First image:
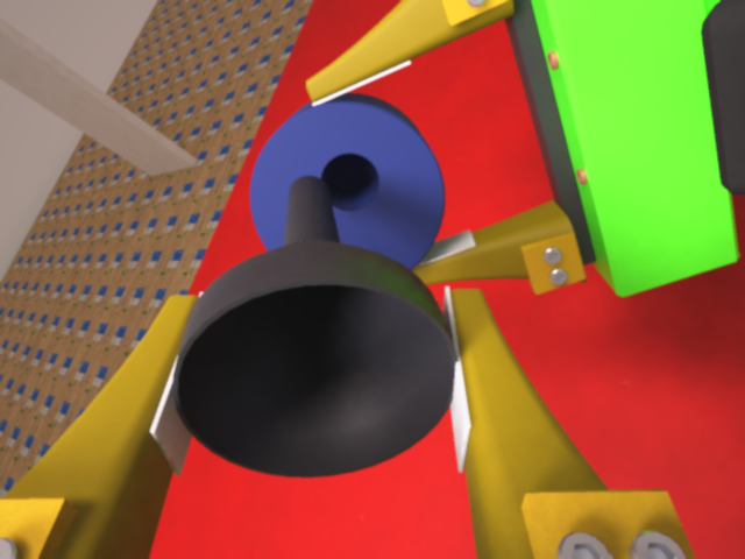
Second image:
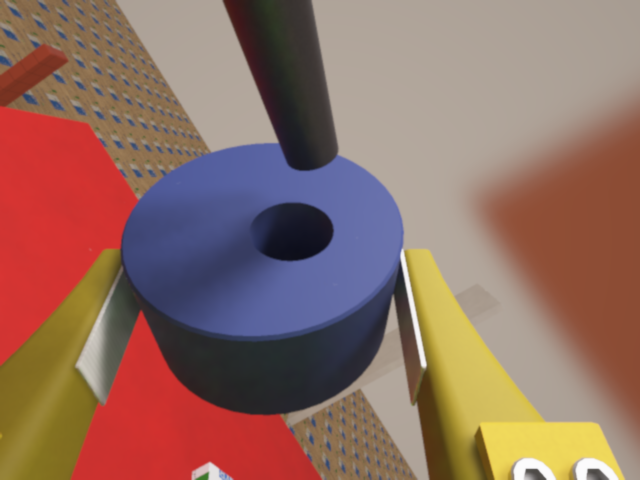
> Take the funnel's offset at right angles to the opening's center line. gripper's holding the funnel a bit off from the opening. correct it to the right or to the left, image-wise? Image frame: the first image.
to the right
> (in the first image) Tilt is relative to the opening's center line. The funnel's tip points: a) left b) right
a
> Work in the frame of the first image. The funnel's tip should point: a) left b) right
b
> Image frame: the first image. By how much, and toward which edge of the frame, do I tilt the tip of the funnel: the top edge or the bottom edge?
12° toward the bottom edge
